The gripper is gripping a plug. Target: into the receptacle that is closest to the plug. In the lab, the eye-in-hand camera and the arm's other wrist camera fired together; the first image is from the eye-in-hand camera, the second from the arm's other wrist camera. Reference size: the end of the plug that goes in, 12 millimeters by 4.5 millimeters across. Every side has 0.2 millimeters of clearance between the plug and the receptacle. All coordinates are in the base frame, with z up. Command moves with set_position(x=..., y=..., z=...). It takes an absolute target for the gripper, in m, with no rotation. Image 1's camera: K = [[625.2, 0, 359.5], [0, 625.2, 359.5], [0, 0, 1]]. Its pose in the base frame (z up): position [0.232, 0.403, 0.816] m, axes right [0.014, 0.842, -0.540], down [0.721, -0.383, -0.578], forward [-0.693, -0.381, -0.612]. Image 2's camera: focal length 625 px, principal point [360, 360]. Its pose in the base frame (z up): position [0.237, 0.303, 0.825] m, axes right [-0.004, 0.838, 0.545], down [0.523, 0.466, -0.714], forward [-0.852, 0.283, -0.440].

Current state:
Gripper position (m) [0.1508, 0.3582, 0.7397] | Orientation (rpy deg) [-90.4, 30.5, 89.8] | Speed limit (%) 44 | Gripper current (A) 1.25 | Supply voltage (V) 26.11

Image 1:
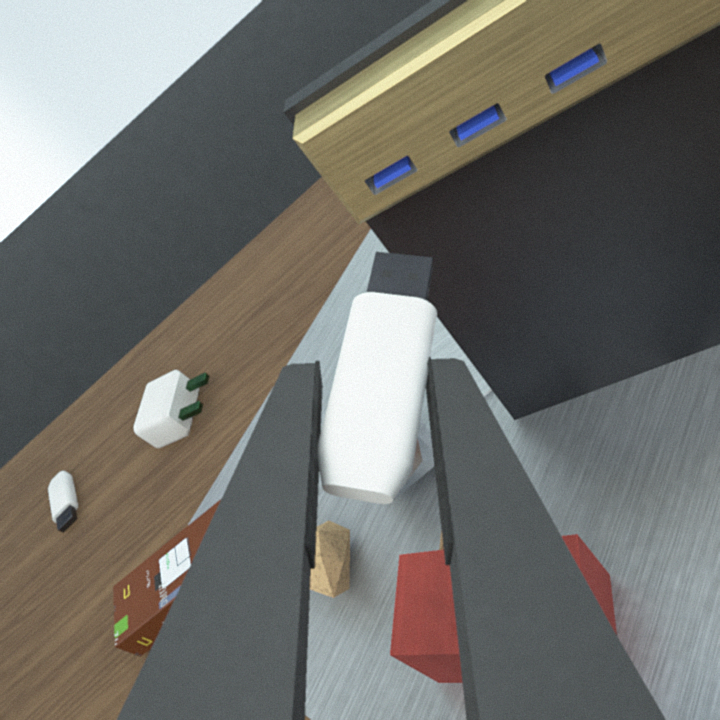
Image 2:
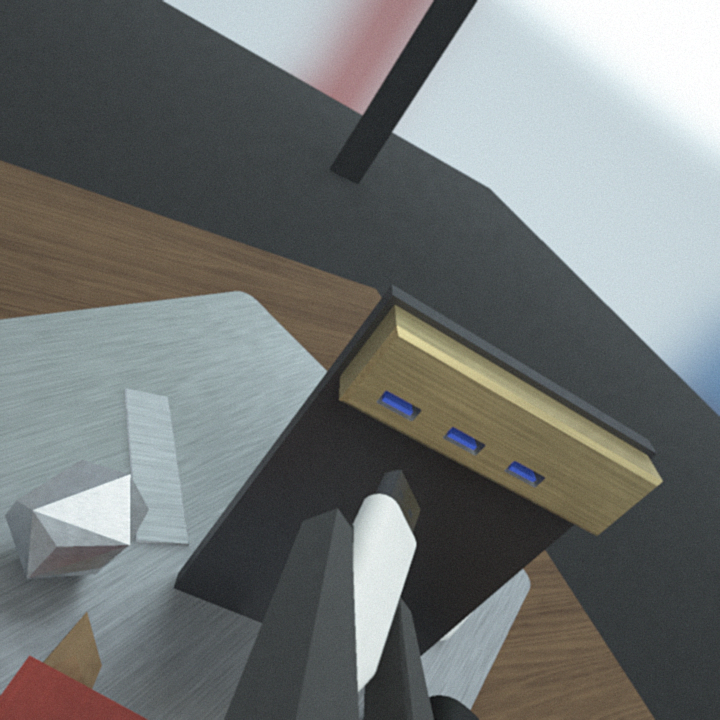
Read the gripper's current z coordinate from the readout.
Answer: 0.7397
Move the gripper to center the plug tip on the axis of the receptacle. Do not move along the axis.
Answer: set_position(x=0.1508, y=0.3578, z=0.7416)
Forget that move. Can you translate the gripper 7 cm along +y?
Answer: set_position(x=0.1508, y=0.4282, z=0.7397)
